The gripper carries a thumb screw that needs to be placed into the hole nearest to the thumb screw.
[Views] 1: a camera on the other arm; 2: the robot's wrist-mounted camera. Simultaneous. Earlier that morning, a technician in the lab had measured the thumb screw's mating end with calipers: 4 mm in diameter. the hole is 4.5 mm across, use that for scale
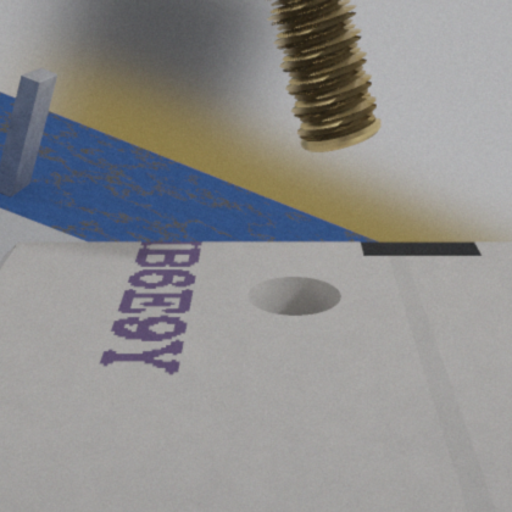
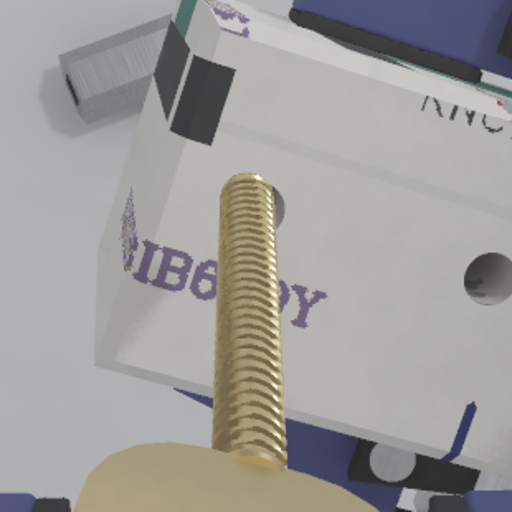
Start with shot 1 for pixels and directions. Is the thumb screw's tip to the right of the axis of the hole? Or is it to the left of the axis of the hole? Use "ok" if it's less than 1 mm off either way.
Right

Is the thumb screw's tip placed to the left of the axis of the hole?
No

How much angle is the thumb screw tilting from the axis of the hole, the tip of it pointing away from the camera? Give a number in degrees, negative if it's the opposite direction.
0

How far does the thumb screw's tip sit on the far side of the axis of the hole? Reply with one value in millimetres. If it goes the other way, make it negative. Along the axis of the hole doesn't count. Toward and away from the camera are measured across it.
+2.5

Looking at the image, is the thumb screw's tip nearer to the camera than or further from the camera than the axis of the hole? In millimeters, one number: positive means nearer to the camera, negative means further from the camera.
-2.5

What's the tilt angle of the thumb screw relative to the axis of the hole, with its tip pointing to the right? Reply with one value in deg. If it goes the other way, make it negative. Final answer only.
+16
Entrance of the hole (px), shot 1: [294, 295]
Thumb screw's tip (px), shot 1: [341, 138]
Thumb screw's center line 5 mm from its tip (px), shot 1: [315, 29]
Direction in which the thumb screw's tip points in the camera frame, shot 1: [0.27, 0.85, 0.45]
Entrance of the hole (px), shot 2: [256, 209]
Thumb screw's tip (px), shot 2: [247, 195]
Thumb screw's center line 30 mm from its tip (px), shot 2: [249, 469]
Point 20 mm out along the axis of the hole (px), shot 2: [295, 284]
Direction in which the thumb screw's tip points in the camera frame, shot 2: [0.00, -0.41, 0.91]
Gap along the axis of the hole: 6.9 mm
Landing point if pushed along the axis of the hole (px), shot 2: [237, 175]
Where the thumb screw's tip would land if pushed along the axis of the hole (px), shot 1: [336, 275]

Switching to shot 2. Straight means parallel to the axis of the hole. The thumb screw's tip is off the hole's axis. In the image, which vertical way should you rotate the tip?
Down

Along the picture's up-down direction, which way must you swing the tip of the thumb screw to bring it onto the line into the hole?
Downward
